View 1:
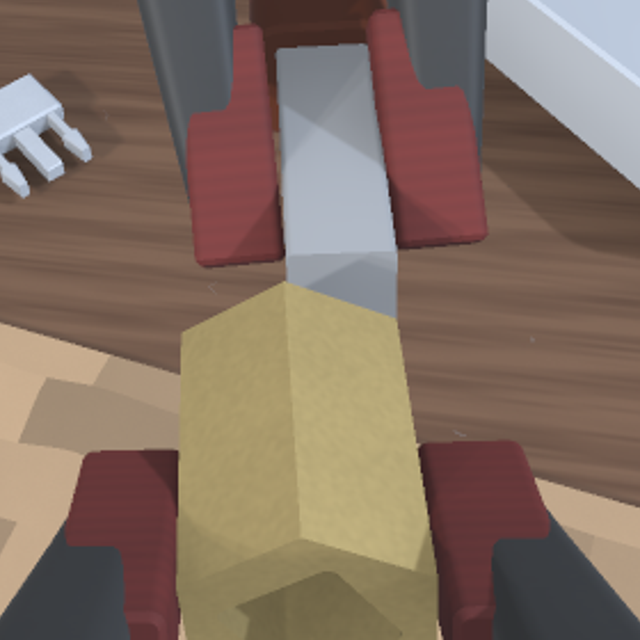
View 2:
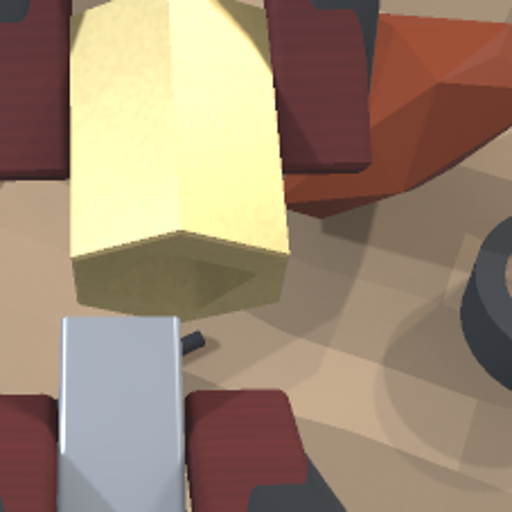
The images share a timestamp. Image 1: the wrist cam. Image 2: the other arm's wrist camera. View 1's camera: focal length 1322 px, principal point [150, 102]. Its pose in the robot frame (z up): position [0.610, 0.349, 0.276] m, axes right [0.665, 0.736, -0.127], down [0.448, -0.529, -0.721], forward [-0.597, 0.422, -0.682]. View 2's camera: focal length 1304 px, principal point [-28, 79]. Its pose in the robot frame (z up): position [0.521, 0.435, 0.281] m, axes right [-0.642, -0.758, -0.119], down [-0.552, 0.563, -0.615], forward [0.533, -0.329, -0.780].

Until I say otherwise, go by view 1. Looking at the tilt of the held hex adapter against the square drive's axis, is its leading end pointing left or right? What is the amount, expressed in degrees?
Left, 0.9 degrees
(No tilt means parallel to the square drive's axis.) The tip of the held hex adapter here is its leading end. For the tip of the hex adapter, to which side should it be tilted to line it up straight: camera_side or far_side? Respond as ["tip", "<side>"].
["tip", "camera_side"]
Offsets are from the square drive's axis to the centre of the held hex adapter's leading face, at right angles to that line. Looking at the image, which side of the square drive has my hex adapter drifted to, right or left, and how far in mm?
Left, 5 mm
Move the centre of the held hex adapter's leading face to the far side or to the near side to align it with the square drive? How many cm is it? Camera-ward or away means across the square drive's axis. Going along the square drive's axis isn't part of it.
Near side, 0.2 cm
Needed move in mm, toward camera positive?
2 mm
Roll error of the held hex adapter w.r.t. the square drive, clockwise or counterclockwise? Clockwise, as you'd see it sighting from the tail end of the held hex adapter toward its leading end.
Counterclockwise
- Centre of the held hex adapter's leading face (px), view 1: [291, 365]
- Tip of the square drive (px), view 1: [342, 290]
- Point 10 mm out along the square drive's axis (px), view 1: [350, 381]
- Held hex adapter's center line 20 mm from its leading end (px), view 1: [306, 570]
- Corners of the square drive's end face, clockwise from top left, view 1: [285, 255], [397, 250], [395, 324], [289, 328]
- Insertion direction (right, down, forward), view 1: [0.04, -0.64, 0.77]
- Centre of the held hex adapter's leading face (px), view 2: [178, 282]
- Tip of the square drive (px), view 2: [122, 340]
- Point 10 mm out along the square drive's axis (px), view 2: [121, 231]
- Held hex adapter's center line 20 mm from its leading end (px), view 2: [168, 82]
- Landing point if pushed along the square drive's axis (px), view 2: [180, 351]
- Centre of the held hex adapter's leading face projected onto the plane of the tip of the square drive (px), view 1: [289, 310]
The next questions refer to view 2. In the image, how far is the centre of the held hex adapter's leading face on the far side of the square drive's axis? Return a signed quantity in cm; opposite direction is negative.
0.2
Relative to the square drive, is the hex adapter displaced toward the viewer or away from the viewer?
Away from the viewer
